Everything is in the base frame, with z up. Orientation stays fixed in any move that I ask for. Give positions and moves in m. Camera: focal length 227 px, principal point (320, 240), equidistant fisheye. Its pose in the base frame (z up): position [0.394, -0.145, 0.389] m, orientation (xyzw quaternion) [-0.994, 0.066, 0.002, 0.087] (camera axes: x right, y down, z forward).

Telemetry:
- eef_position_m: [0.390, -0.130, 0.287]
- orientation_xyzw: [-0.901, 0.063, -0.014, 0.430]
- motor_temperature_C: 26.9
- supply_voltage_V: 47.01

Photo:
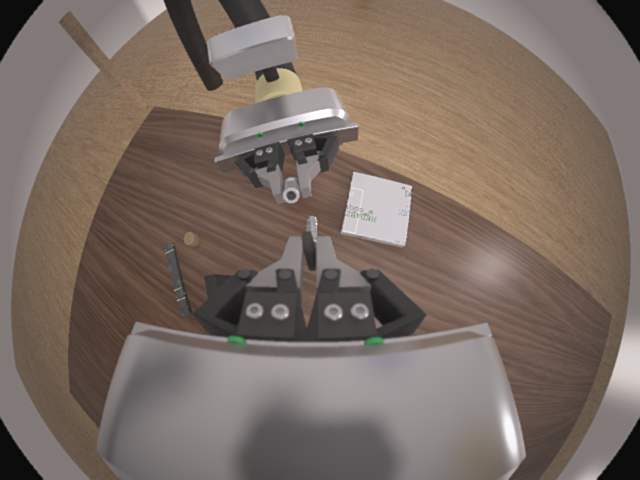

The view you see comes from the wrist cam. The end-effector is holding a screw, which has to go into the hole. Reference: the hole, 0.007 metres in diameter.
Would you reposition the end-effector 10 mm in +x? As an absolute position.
[0.400, -0.130, 0.287]
